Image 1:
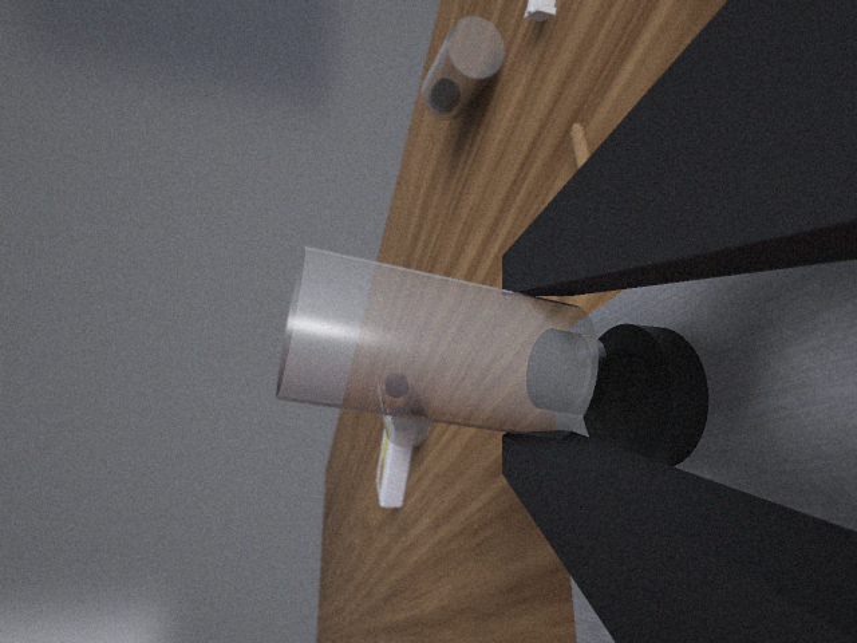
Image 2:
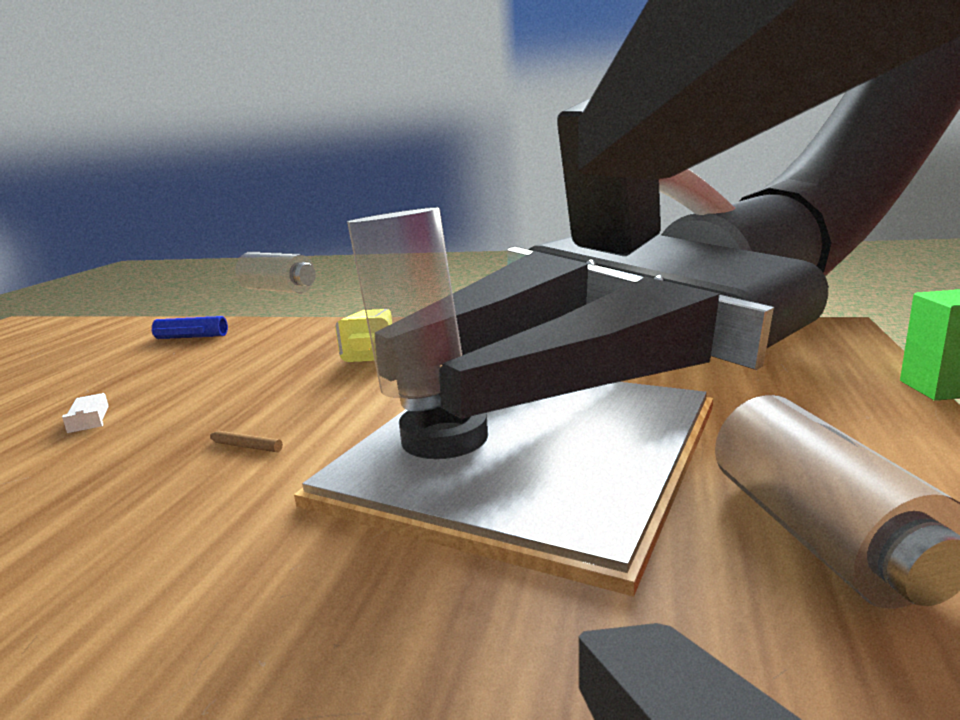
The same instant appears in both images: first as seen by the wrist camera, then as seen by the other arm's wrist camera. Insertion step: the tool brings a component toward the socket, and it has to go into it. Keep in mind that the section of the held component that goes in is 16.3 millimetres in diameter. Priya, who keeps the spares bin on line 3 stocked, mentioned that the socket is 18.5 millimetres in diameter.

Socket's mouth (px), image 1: [620, 394]
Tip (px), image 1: [586, 375]
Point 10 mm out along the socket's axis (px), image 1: [575, 391]
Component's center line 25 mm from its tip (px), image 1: [472, 355]
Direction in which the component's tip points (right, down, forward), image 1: [0.96, 0.18, 0.23]
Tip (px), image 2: [426, 402]
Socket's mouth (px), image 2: [442, 417]
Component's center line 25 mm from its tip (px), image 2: [413, 326]
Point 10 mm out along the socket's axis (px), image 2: [439, 388]
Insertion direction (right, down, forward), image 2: [0.07, 0.94, 0.34]
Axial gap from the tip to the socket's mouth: 5.7 mm
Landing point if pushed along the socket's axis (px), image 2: [428, 418]
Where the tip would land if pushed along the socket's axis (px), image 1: [610, 377]
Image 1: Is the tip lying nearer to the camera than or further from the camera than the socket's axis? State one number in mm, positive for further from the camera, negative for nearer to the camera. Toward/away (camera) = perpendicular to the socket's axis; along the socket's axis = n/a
3.3
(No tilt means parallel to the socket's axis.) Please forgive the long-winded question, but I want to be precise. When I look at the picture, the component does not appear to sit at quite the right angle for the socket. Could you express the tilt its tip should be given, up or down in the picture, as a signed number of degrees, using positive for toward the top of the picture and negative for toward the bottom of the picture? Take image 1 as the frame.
+5°
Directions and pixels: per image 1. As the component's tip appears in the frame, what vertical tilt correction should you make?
Tip tilted up
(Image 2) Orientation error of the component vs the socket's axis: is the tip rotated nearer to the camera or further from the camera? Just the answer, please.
Nearer
